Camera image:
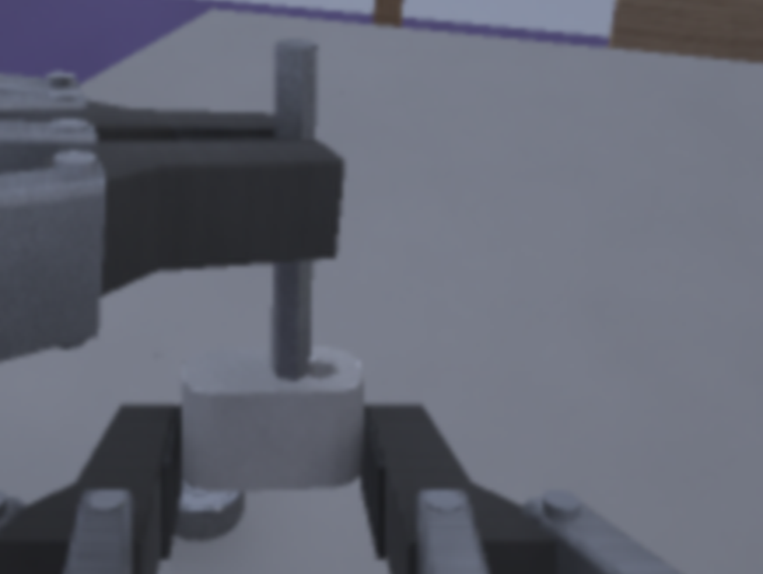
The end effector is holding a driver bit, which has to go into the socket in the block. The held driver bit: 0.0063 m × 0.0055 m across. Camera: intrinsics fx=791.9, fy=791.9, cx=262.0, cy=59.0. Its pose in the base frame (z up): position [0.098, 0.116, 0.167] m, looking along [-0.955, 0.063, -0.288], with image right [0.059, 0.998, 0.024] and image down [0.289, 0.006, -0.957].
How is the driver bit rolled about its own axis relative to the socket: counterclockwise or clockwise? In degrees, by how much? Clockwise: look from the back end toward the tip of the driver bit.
Can't tell exactly from this view: somewhere between 1° counterclockwise and 42° counterclockwise. A closer look or another angle would help.
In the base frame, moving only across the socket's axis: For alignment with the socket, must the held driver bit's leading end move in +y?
yes
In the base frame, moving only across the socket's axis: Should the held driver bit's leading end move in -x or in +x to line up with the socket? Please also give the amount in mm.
-x, 6.7 mm
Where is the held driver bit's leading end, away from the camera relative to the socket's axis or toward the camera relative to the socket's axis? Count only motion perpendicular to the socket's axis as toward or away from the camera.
toward
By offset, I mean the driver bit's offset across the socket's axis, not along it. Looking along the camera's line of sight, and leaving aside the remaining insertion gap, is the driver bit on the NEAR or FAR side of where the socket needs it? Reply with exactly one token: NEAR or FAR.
NEAR
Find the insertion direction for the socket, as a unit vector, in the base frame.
[0.23, 0.01, -0.97]
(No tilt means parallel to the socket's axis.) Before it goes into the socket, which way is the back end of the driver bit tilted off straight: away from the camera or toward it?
The back end is tilted 7° toward the camera.
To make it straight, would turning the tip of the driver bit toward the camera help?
Yes
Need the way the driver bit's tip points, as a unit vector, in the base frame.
[0.11, 0.01, -0.99]
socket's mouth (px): [317, 367]
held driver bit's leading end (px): [290, 372]
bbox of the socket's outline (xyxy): [297, 358, 337, 377]
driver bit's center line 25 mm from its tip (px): [293, 222]
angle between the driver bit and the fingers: 86°
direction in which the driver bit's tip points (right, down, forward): [-0.01, 0.98, 0.18]
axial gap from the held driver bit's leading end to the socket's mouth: 2.6 mm
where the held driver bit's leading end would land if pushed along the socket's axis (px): [290, 388]
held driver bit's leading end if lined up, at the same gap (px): [317, 352]
